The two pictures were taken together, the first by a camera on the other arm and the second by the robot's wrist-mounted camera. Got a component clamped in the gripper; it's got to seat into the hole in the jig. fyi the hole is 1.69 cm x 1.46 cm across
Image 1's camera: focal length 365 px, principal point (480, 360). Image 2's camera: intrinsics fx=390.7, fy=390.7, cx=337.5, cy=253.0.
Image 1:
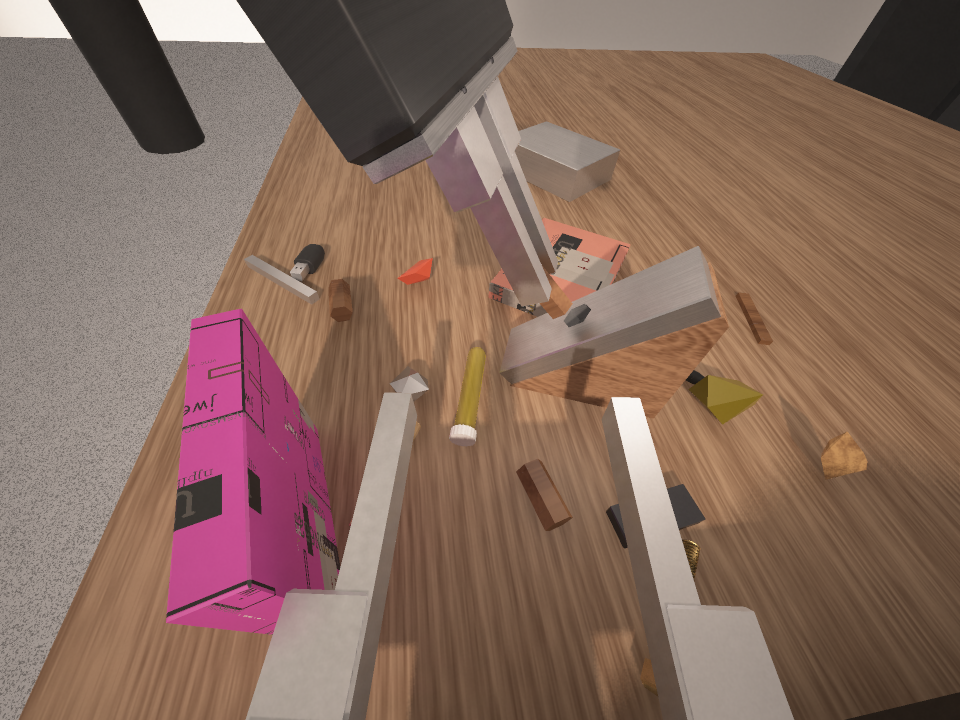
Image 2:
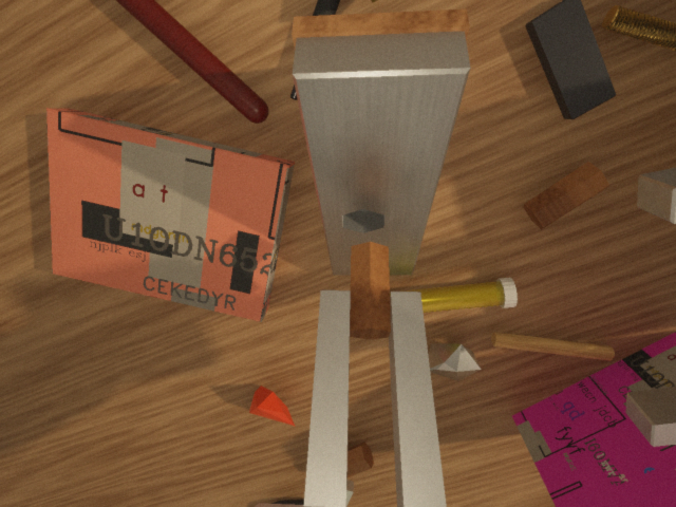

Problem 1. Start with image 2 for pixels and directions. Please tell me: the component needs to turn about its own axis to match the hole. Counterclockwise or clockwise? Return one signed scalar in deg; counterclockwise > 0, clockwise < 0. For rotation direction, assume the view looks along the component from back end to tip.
2
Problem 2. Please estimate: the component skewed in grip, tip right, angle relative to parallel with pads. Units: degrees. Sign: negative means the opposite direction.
0
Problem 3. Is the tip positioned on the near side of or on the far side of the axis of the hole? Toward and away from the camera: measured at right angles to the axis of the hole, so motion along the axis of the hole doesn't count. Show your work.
Image 2: tip at (369, 251), hole at (363, 221)
Image 1: tip at (560, 308), hole at (577, 315)
Let g be the gap along the axis, d the offset away from image 2's camera, and s the offset to the right in image 2
s ≈ 2.0 mm
In image 2 it looks 10.2 mm out along the axis: 0.86 g + 0.5 d = 10.2
In image 1 it looks -4.3 mm across the axis (right is positive): -0.89 d - 0.46 s = -4.3
Solving: g = 9.7 mm, d = 3.8 mm
Answer: far side
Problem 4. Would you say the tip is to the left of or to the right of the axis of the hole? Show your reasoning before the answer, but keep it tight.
Tip at (369, 251), hole at (363, 221)
Gap along the axis ≈ 9.5 mm
Pushed straight in, it lands at (369, 227)
Its miss has a component of 5.7 px right
Scale that way ≈ 2.84 px/mm
Offset = 5.7 / 2.84 = 2.0 mm
Answer: right
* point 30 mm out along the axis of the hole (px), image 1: (545, 275)
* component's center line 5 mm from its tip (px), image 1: (555, 302)
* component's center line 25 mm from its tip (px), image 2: (369, 321)
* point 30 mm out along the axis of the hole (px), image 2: (363, 304)
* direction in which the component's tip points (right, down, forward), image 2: [0.03, -0.90, 0.43]
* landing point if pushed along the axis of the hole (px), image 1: (570, 320)
